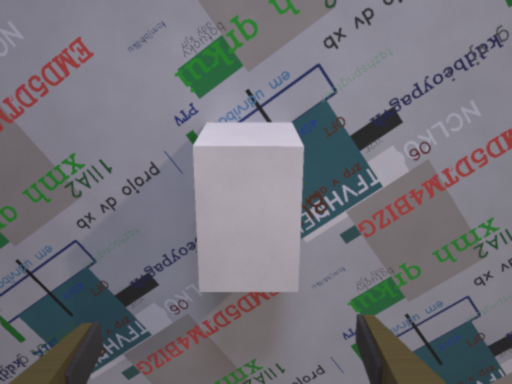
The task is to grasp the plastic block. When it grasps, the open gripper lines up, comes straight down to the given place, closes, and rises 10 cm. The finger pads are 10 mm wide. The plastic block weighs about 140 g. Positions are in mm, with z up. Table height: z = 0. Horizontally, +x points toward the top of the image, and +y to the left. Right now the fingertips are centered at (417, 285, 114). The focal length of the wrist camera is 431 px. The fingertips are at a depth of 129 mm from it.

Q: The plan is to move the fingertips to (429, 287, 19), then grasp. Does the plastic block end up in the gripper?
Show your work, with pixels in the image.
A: Open fingertips: (158, 194) and (310, 189)
Their height above the table: 19 mm
Way in: clear.
The fingers overlap it by 36 mm from their tips.
Width at the pads: 44 mm
Once gripped, the pads press on it head-on.
Weight: about 140 g
Center of mass: (249, 201), 2 mm horizontally from the middle of where it's gripped
The pads can hold that.
Answer: Yes.

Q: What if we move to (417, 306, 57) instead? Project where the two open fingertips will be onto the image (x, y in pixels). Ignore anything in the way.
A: (96, 249) and (275, 244)

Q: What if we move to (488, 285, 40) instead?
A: (142, 75) and (327, 69)

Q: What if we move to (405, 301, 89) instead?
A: (84, 320) and (294, 314)

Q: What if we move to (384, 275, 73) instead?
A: (167, 339) and (351, 333)
